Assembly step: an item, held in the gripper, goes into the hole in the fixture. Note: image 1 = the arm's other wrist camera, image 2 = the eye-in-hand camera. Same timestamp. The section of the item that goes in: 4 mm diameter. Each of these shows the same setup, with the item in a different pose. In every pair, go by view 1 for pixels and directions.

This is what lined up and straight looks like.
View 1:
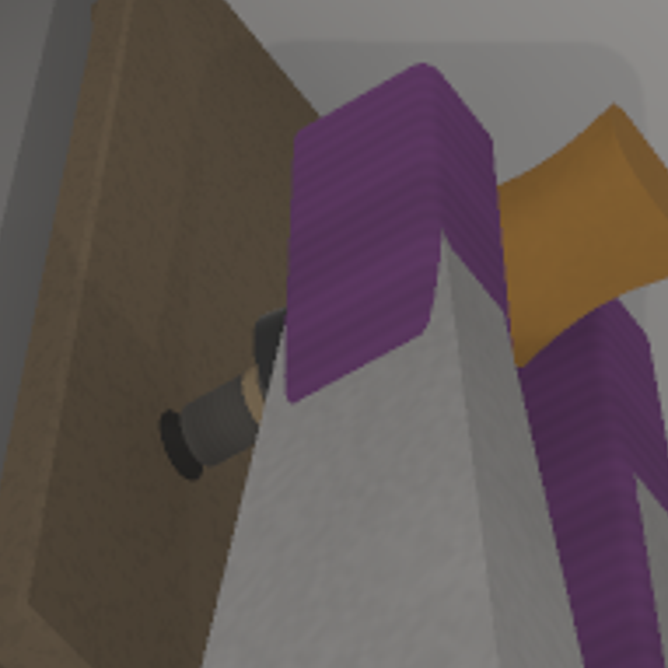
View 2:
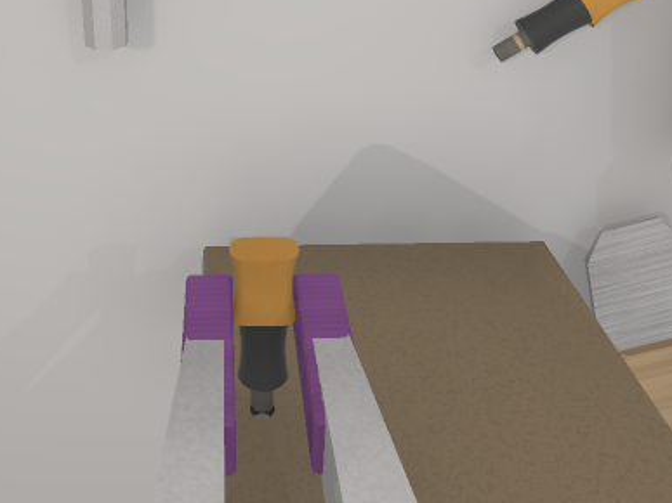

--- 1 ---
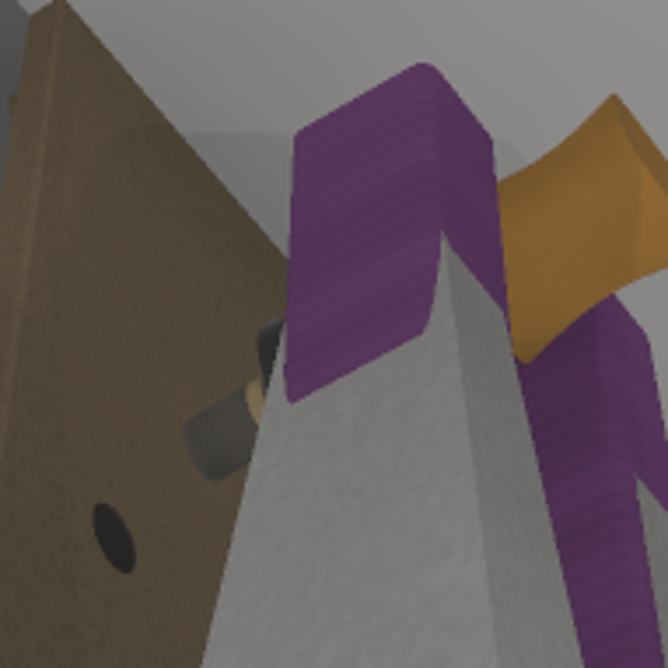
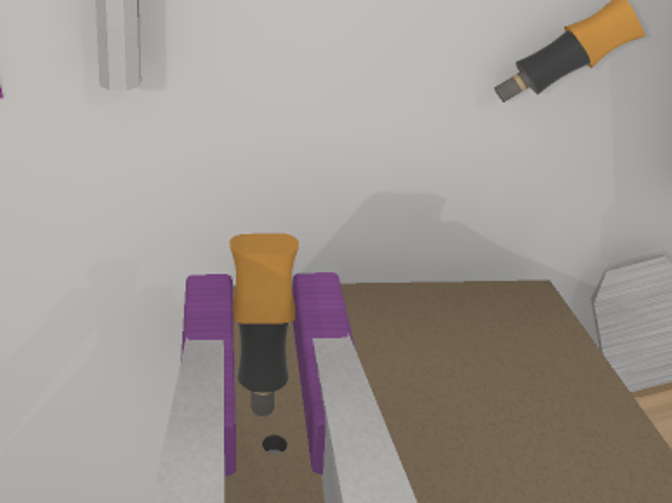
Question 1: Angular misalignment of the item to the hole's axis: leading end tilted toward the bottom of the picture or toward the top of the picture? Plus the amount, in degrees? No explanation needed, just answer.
0°
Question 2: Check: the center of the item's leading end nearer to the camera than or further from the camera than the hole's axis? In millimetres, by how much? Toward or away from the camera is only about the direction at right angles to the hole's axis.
Nearer, 1.4 mm
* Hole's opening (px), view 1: (114, 537)

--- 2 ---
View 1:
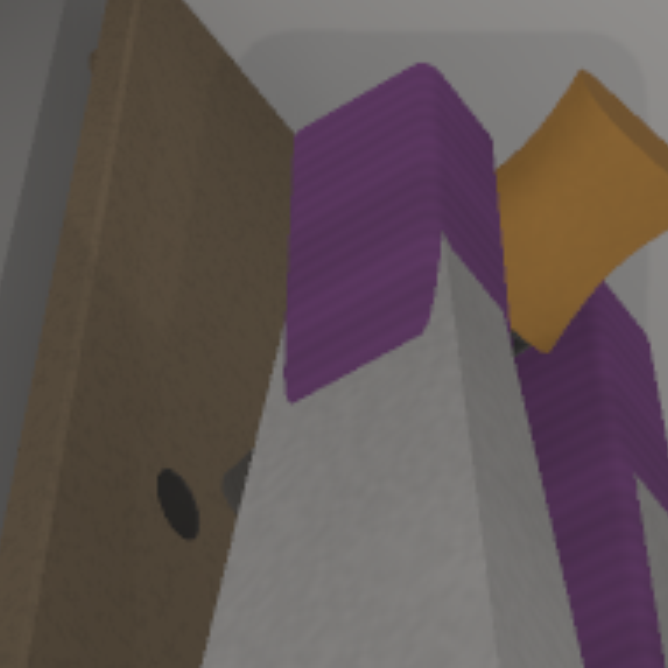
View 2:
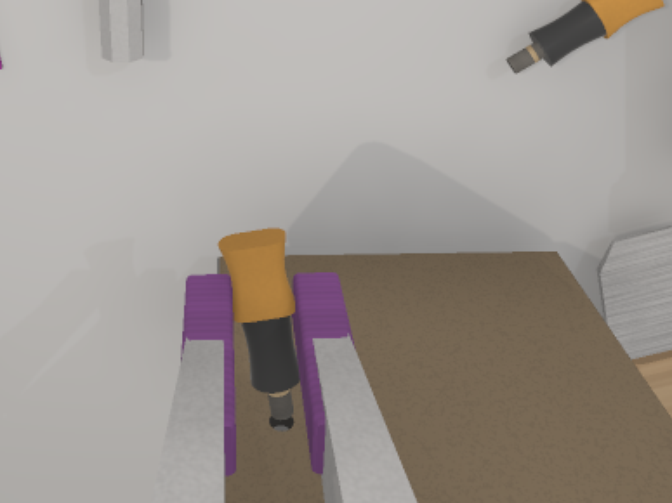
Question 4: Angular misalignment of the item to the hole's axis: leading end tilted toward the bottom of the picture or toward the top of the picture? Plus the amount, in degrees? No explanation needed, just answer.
Down, 13°
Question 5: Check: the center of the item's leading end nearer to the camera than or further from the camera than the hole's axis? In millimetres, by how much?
Nearer, 2.5 mm
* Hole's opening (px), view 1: (178, 503)

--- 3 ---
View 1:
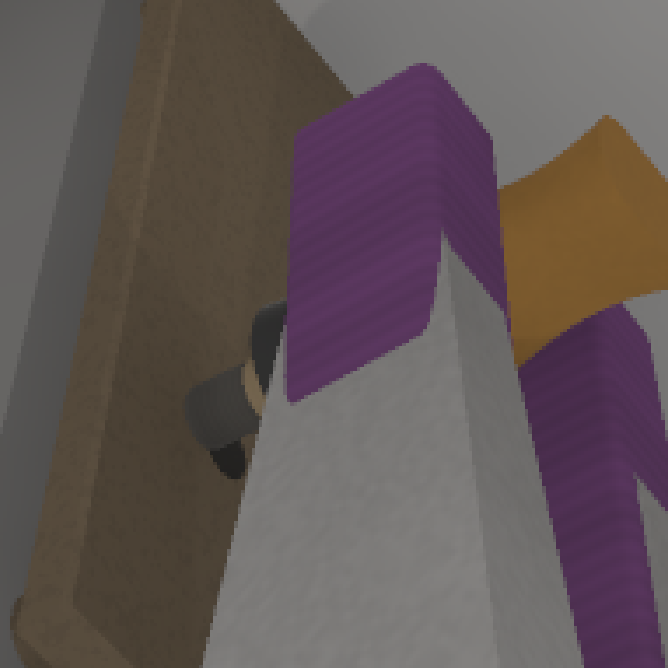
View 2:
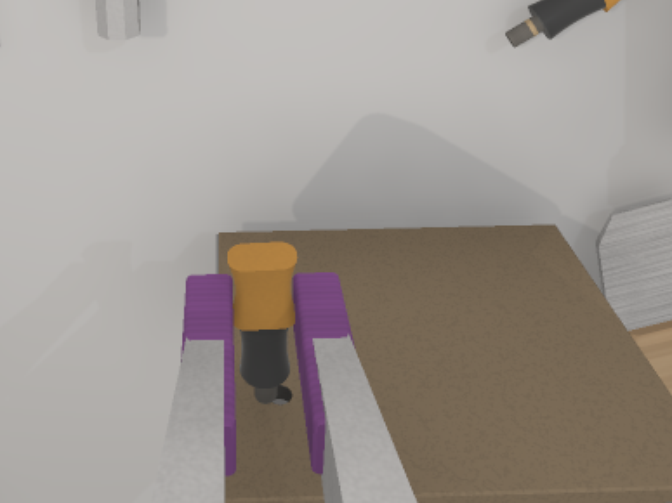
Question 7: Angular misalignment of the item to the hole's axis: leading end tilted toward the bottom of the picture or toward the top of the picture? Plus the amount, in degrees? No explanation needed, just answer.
Up, 2°
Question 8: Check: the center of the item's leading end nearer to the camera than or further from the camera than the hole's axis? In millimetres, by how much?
Nearer, 1.8 mm
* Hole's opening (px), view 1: (224, 444)
